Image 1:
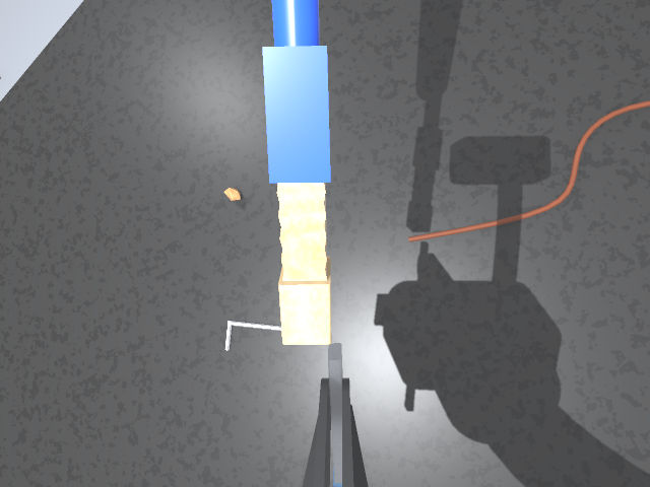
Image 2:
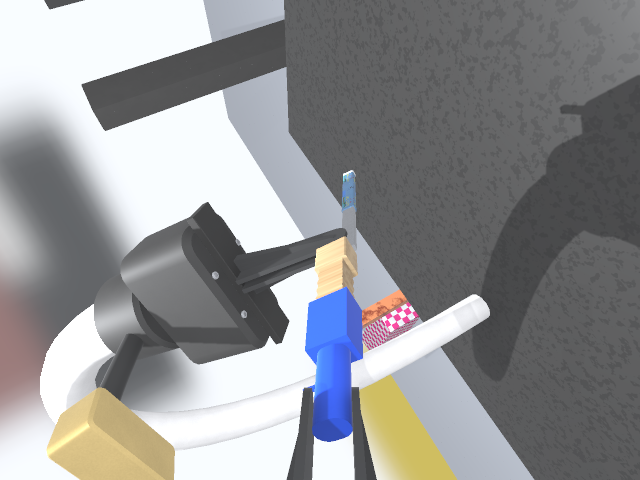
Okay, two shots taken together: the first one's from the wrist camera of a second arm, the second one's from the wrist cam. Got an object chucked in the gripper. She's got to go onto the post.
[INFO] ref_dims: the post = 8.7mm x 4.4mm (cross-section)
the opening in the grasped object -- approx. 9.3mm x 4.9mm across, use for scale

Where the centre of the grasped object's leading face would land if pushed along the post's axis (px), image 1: [310, 359]
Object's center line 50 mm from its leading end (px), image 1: [301, 163]
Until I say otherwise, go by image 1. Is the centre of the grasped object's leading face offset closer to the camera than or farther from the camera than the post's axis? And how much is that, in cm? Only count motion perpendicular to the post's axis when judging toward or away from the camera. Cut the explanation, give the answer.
Closer, 0.32 cm
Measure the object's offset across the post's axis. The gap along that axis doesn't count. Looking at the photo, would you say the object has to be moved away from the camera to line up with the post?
Yes
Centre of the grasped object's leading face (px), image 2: [336, 252]
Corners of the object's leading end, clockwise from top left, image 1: [287, 311], [331, 310], [331, 345], [282, 345]
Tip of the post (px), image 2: [349, 249]
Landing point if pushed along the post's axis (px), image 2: [337, 242]
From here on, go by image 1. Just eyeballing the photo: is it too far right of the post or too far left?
It's too far left.
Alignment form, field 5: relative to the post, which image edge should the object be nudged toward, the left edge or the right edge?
Right edge
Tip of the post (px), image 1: [334, 351]
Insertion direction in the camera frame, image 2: [0.06, -0.47, 0.88]
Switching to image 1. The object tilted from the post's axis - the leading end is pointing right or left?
Left
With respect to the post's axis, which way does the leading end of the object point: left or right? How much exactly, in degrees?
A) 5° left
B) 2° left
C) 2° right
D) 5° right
B
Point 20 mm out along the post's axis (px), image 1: [332, 297]
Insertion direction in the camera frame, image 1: [0.05, 0.92, 0.39]
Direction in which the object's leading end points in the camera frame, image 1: [0.02, 0.92, 0.39]
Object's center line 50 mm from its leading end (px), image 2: [335, 310]
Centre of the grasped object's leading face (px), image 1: [308, 327]
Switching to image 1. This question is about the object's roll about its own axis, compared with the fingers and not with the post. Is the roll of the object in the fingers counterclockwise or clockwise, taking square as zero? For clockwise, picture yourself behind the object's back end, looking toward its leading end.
Counterclockwise
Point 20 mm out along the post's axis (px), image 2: [349, 267]
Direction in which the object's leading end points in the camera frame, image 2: [0.05, -0.49, 0.87]
